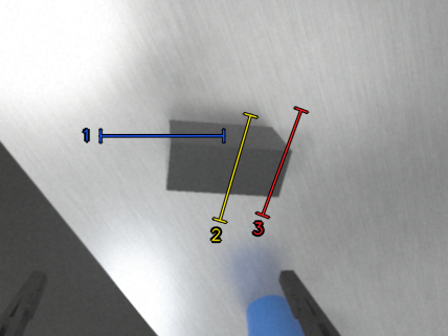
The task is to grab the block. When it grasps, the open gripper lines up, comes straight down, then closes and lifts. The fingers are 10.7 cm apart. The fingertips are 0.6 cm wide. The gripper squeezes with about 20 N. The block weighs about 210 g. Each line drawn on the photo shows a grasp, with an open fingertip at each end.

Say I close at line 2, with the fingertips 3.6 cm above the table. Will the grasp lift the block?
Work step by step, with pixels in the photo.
Open fingertips: (219, 220) and (250, 115)
Way in: clear.
The fingers overlap it by 1.9 cm from their tips.
Width at the pads: 4.3 cm
Once gripped, the pads press on it head-on.
Weight: about 210 g
Center of mass: (221, 157), 1.2 cm horizontally from the middle of where it's gripped
The pads can hold that.
Answer: Yes
